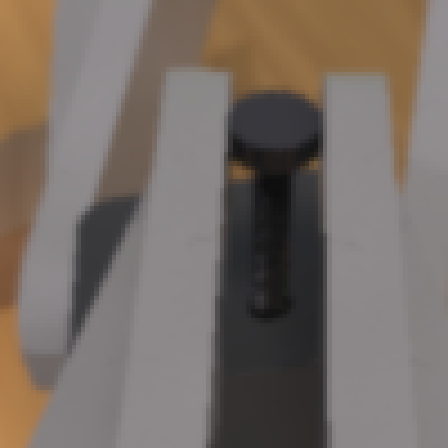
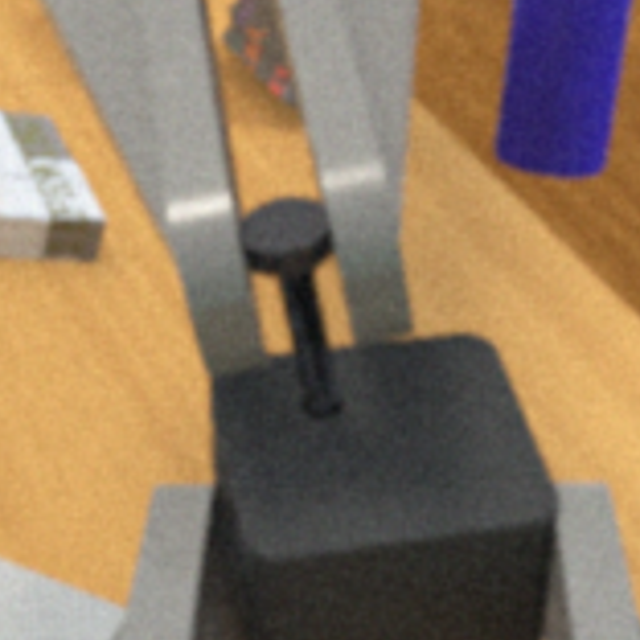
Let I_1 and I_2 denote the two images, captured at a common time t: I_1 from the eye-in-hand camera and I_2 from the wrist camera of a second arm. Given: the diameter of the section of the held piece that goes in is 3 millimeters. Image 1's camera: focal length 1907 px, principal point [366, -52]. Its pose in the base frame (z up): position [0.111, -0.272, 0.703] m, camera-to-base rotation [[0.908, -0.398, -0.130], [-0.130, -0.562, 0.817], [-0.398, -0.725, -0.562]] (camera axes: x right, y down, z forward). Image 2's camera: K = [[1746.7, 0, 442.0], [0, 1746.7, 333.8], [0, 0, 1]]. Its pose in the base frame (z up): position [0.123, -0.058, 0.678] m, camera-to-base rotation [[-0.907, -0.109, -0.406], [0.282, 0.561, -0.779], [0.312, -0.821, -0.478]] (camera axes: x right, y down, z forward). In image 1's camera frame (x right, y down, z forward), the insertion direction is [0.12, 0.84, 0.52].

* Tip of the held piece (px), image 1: [270, 300]
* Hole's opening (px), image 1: [270, 303]
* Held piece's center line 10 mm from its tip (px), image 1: [272, 199]
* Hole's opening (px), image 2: [322, 403]
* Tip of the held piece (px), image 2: [322, 399]
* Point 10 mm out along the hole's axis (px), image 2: [324, 304]
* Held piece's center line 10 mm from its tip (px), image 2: [301, 302]
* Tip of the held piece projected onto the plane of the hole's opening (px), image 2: [322, 403]
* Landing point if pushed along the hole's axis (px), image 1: [270, 303]

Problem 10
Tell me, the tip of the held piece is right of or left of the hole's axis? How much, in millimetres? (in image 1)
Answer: 0.0 mm

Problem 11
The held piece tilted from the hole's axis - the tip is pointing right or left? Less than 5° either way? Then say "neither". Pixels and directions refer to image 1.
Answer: Left

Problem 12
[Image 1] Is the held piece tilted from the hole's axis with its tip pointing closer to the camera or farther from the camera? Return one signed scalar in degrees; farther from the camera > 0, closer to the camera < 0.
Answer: 2
